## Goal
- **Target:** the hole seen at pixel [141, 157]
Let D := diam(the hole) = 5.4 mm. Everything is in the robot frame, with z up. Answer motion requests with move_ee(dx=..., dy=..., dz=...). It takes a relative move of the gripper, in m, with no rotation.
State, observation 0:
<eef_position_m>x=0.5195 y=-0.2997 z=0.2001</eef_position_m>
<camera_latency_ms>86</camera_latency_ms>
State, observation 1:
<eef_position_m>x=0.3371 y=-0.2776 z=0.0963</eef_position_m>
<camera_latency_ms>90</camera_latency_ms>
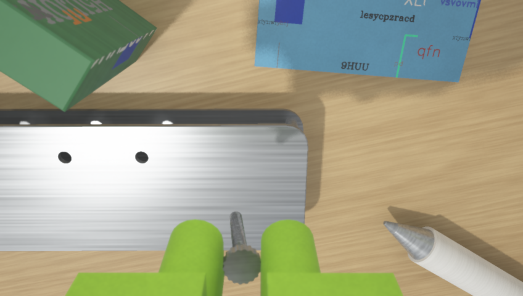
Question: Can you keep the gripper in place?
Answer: move_ee(dx=0.0000, dy=0.0000, dz=0.0000)
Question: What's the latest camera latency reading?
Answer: 90 ms
